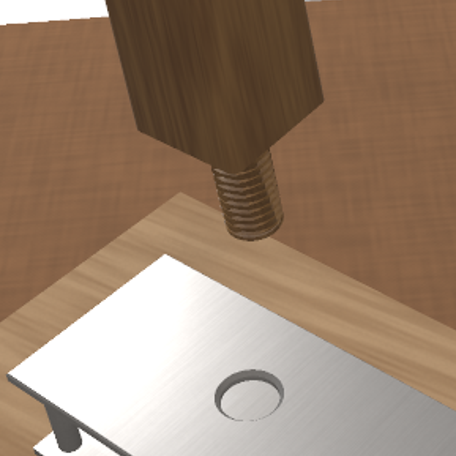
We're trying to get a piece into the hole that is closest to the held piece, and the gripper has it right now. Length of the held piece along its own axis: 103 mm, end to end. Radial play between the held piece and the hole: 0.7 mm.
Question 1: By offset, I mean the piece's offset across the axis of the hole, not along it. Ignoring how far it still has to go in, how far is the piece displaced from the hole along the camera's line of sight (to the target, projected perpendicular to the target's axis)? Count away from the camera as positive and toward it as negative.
+0.8 mm
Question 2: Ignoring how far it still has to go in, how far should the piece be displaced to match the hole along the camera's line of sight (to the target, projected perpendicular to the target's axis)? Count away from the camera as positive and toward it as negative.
-0.8 mm
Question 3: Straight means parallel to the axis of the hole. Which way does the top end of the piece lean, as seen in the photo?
Left
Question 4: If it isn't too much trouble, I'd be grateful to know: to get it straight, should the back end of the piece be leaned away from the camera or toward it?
Away
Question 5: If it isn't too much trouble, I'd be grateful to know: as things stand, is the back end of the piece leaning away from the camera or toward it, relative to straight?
Toward
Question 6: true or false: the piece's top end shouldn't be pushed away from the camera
false
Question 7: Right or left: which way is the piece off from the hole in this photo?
It's off to the right.
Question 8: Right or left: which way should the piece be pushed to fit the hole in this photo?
It should be pushed to the left.
